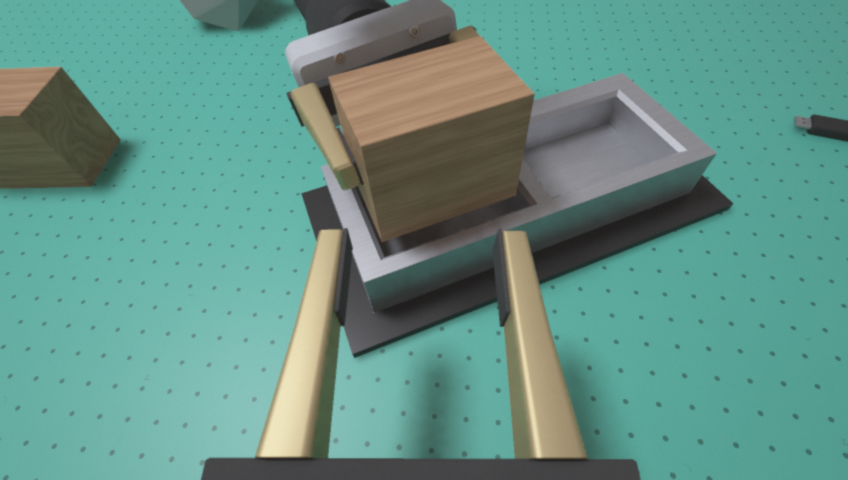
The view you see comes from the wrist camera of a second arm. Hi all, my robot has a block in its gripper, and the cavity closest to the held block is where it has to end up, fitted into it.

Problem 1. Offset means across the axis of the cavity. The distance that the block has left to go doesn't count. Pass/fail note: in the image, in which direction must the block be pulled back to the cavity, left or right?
Right
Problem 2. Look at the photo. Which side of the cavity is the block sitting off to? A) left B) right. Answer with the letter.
A
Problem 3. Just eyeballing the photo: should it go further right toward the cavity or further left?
It should go further right.
